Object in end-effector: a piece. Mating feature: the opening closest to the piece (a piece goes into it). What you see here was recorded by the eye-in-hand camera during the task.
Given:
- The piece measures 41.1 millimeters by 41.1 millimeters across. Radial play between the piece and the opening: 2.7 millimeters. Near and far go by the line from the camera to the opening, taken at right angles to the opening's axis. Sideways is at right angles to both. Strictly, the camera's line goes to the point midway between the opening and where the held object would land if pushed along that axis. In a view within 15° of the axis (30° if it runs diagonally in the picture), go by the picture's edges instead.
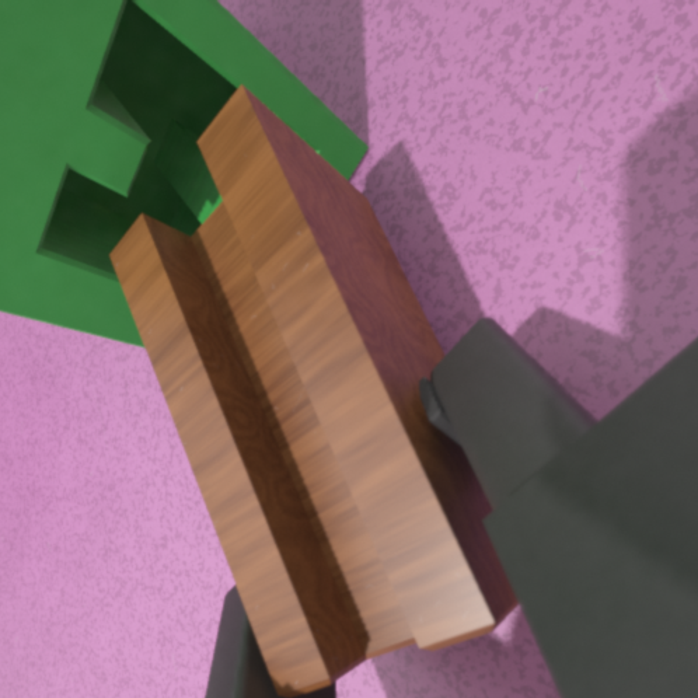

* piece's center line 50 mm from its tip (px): (334, 422)
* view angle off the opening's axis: 33 degrees
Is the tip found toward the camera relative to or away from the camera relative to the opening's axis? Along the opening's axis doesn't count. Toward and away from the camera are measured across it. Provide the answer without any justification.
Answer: away
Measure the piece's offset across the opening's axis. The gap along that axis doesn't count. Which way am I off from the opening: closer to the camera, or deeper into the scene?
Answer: Deeper into the scene.
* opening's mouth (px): (188, 198)
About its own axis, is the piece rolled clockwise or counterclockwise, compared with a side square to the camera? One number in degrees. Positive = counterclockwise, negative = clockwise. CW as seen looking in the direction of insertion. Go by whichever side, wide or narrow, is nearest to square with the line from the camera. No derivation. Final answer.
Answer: 28
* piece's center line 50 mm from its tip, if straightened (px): (371, 369)
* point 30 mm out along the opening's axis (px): (249, 275)
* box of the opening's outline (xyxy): [49, 12, 303, 312]
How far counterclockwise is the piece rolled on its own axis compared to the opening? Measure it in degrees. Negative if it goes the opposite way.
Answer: -3
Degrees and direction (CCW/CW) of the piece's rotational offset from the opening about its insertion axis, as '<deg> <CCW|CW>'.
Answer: 3 CW
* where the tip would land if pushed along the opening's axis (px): (218, 188)
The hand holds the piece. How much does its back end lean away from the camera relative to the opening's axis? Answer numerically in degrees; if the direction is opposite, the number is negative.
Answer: 11
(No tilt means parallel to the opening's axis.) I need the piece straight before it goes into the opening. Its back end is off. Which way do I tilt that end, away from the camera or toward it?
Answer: Toward the camera.
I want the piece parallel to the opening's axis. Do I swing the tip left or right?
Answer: left
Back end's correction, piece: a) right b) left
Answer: a
